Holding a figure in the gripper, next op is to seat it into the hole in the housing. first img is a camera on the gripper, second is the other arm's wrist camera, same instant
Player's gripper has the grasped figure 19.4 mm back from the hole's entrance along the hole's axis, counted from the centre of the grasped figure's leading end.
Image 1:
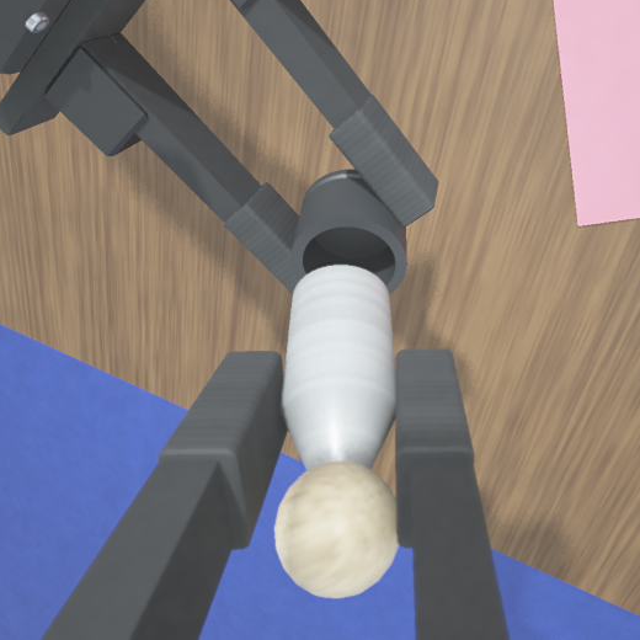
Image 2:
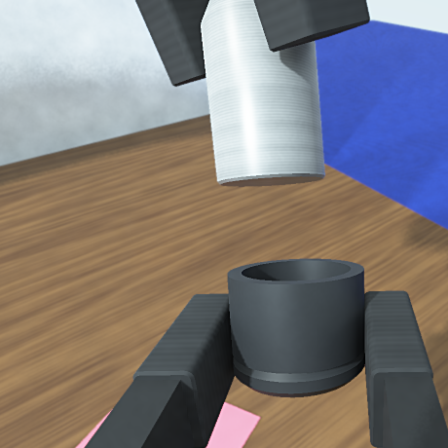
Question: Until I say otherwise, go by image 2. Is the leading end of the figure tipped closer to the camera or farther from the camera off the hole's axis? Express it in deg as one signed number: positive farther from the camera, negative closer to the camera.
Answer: -2.7
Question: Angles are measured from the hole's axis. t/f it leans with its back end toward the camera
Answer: false
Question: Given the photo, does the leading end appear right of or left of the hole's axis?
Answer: left
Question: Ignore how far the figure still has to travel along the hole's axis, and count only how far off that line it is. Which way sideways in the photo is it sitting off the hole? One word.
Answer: left
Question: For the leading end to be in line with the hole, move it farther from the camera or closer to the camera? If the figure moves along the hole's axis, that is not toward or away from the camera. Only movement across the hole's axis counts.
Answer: farther
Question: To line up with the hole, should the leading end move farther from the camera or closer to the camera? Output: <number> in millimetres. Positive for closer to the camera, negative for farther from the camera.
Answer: -4.1
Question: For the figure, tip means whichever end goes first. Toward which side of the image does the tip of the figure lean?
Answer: Right
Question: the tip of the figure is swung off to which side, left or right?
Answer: right
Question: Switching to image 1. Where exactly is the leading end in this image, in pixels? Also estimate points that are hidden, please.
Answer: [341, 300]
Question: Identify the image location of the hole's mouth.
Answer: [349, 264]
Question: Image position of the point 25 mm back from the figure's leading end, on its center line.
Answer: [340, 390]
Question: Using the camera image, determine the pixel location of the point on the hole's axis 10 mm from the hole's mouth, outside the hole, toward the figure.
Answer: [346, 290]
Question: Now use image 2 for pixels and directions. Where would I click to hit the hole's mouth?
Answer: [296, 269]
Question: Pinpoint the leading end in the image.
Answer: [272, 182]
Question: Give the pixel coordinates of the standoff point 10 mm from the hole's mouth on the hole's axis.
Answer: [295, 225]
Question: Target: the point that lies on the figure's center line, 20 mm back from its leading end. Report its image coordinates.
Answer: [263, 81]
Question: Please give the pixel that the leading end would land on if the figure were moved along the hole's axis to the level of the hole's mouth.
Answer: [277, 273]
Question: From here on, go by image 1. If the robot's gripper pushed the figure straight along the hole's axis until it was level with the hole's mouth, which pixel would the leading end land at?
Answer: [347, 246]
